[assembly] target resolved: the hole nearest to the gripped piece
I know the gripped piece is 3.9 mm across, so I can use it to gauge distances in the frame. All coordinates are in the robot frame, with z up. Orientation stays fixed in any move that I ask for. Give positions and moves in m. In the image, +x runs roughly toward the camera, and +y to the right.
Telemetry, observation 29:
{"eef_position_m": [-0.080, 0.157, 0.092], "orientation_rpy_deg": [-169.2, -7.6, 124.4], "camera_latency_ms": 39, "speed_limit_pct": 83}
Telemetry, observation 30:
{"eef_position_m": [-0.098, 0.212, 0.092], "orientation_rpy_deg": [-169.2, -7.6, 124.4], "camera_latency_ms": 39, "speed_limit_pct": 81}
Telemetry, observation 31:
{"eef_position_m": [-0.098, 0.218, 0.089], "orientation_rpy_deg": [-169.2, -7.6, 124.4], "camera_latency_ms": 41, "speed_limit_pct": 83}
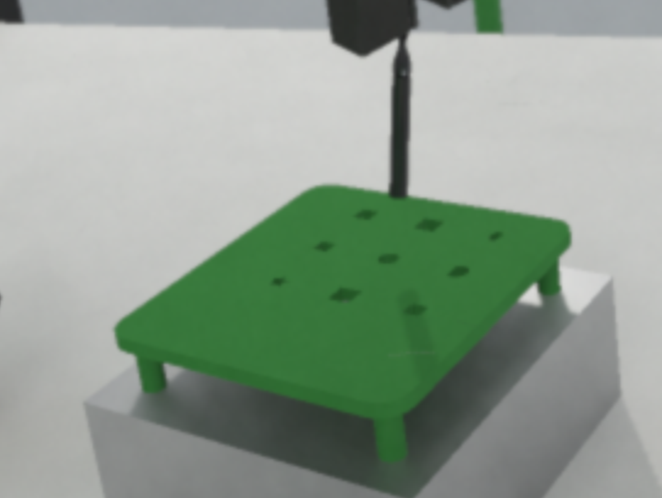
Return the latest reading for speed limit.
83%
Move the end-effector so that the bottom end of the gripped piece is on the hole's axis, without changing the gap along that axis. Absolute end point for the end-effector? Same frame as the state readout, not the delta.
[-0.097, 0.214, 0.089]
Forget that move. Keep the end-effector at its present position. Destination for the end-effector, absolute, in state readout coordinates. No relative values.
[-0.098, 0.218, 0.089]
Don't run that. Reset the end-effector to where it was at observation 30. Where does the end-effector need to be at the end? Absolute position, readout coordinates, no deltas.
[-0.098, 0.212, 0.092]
